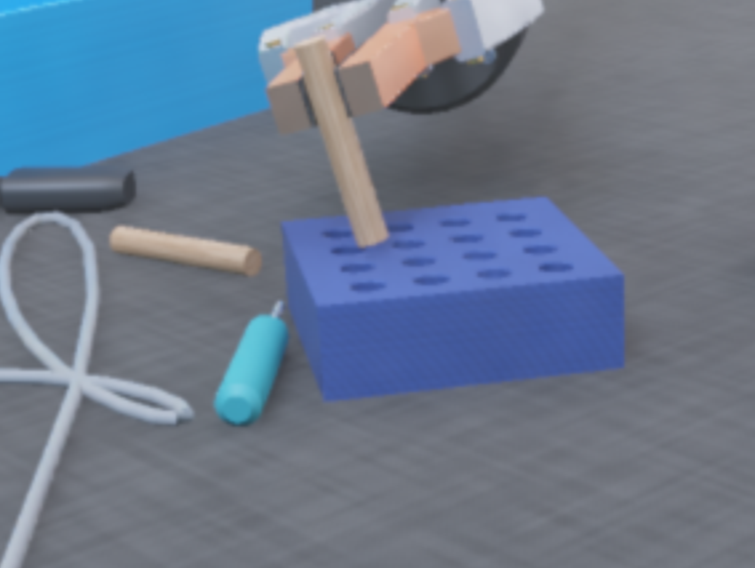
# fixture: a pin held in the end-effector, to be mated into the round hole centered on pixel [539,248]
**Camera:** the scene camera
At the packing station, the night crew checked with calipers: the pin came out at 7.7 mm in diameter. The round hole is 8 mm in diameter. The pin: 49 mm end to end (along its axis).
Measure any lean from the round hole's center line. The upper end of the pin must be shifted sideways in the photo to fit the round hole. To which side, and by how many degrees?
Right, 14°

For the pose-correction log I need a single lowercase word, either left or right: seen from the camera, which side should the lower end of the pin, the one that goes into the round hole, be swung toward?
left

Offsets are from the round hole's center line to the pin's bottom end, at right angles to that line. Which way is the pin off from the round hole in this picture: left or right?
left

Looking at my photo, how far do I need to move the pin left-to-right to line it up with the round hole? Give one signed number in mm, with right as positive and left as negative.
+39.4 mm

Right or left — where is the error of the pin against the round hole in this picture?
Left

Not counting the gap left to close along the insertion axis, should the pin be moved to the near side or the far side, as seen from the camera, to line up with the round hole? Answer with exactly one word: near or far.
near
